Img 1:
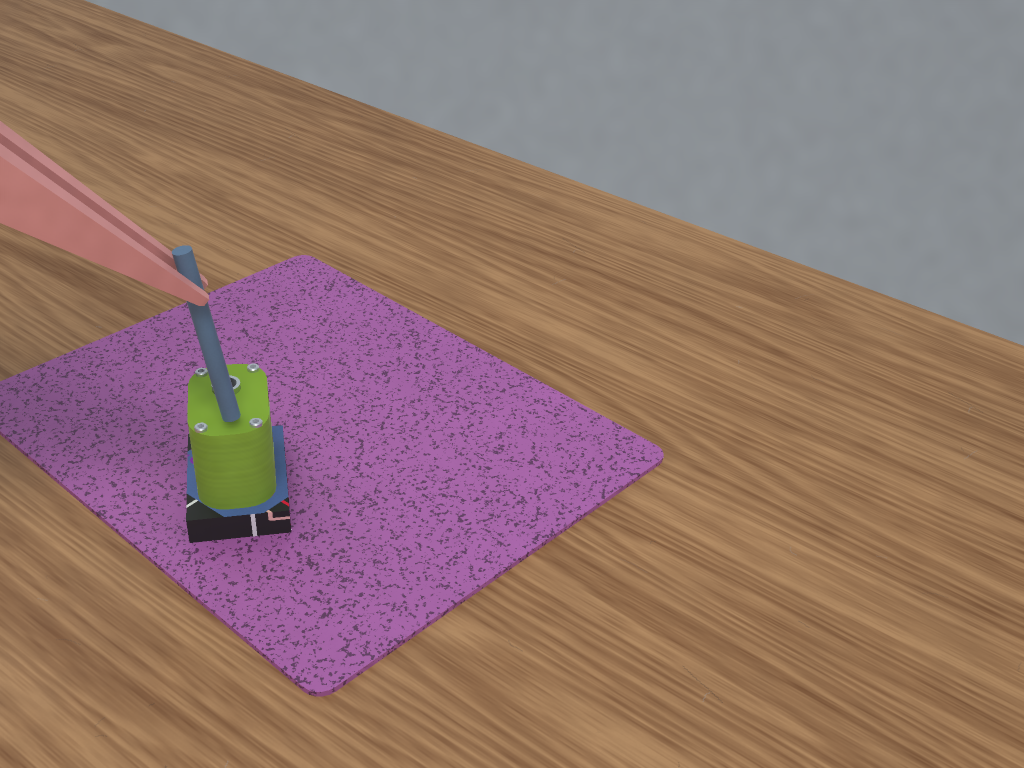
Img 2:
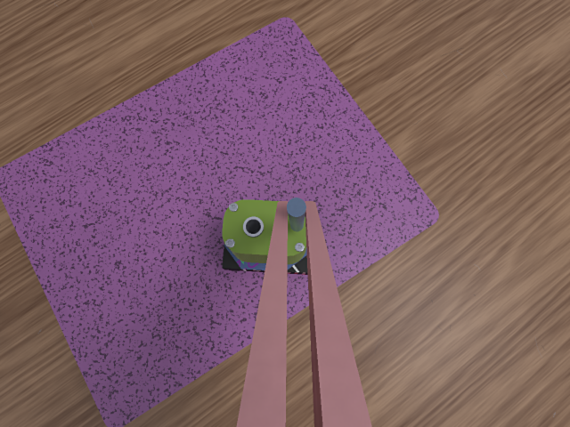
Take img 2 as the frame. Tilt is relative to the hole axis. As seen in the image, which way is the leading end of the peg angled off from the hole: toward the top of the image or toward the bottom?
top
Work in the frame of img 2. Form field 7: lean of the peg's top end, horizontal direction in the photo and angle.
Left, 2°
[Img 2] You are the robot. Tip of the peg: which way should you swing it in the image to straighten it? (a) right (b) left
b
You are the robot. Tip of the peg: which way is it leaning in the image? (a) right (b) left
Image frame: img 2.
a
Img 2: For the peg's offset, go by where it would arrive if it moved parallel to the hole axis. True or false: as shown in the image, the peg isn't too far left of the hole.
True
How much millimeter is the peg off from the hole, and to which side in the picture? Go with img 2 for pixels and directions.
25 mm to the right
